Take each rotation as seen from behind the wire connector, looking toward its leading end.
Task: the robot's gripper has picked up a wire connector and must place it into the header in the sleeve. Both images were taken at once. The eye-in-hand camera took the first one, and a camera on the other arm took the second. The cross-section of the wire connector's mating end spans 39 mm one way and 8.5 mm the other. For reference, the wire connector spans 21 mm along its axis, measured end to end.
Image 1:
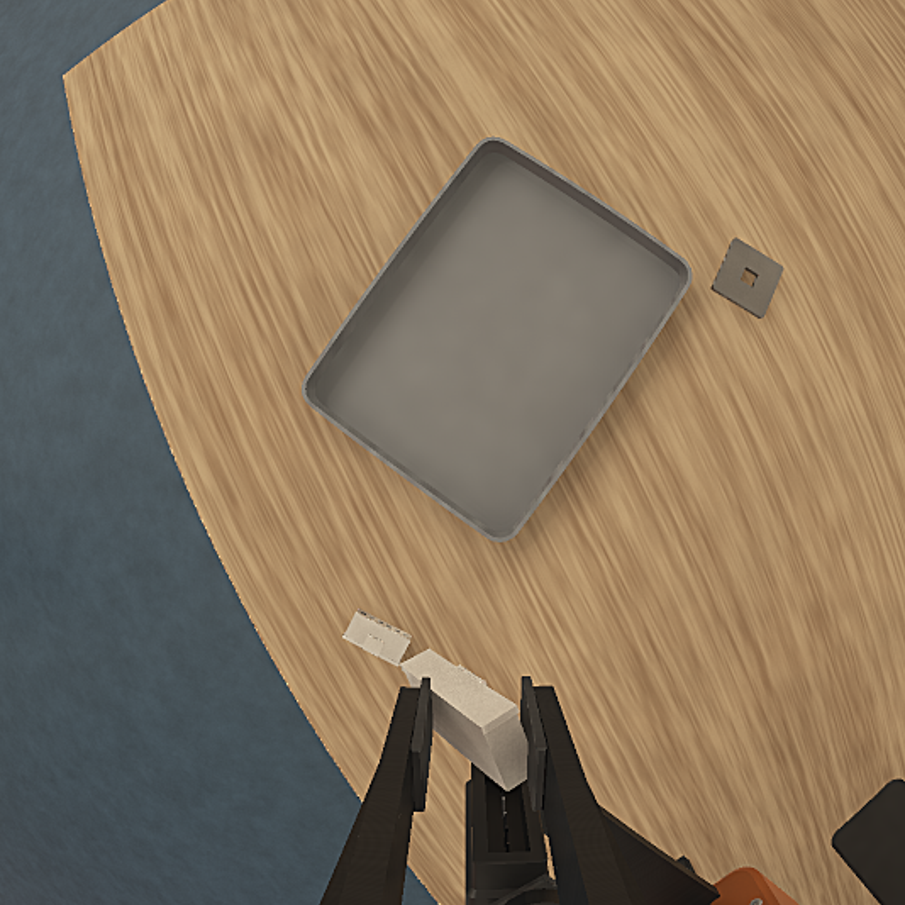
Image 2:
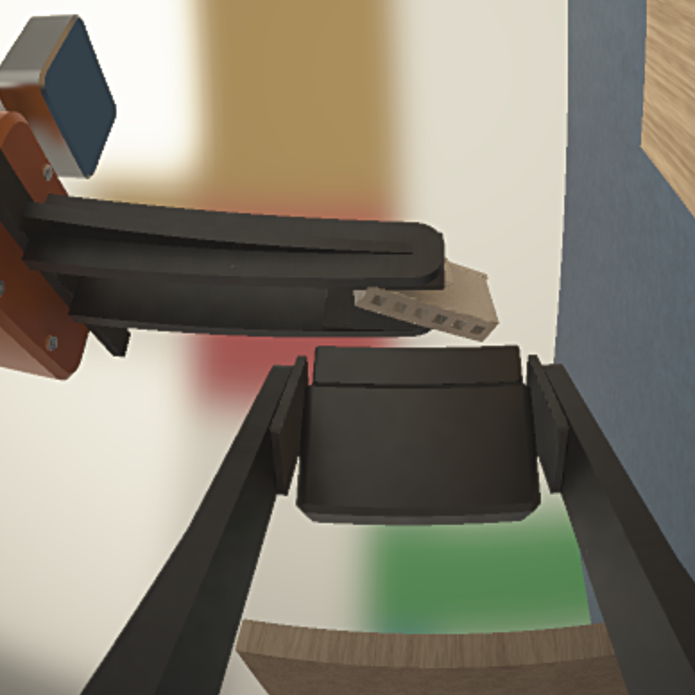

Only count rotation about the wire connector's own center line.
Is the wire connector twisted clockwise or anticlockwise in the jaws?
anticlockwise

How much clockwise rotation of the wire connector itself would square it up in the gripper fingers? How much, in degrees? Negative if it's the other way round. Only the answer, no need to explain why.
31
